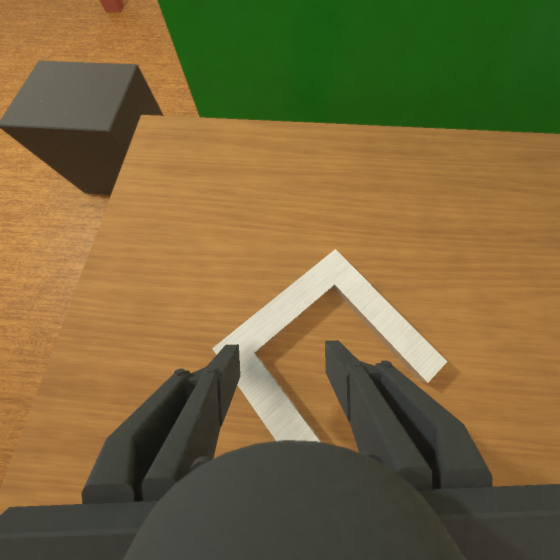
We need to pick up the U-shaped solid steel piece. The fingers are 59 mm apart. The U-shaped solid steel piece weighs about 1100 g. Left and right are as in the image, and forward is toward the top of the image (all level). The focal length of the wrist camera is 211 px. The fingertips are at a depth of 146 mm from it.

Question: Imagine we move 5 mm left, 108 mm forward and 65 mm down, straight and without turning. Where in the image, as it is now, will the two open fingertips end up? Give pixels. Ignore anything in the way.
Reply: (251, 255) and (303, 253)

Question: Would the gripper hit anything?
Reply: Yes.
